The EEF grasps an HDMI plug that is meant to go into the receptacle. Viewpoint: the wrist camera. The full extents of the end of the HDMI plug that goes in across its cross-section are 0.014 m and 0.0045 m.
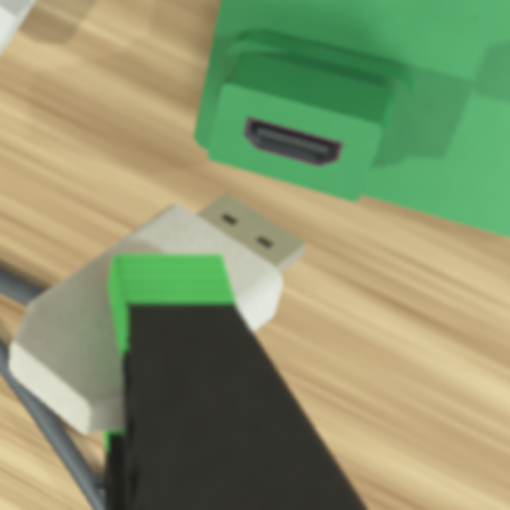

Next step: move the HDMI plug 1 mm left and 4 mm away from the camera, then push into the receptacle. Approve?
No. Tilt the HDMI plug's rear end 22° right and 5° towards the camera, pivoting on its leading end. Then make that move, and slide it straight in.
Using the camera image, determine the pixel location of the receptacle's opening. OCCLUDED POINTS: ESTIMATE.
(290, 143)
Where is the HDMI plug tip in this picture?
(263, 227)
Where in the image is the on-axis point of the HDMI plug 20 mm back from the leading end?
(169, 297)
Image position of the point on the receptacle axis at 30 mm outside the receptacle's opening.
(237, 260)
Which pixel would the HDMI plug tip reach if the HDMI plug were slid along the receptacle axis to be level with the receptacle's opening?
(308, 127)
